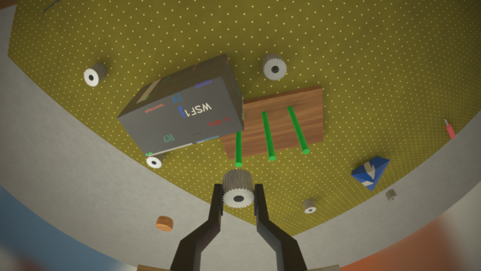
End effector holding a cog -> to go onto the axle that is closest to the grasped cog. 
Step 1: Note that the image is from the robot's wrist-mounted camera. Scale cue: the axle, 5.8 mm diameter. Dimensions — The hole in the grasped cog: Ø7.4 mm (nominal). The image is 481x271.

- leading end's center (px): (237, 179)
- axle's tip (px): (238, 164)
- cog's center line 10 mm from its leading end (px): (238, 189)
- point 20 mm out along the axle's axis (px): (238, 183)
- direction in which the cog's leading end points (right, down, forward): [-0.05, -0.55, 0.83]
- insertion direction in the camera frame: [0.00, -0.62, 0.78]
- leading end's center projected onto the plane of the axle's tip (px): (237, 159)

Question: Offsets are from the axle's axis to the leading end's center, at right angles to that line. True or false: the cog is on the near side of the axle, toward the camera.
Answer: True

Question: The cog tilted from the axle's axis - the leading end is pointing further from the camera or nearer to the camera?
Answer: further

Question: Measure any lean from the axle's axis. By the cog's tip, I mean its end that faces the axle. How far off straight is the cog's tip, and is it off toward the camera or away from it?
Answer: 5°, away from the camera
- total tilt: 6°
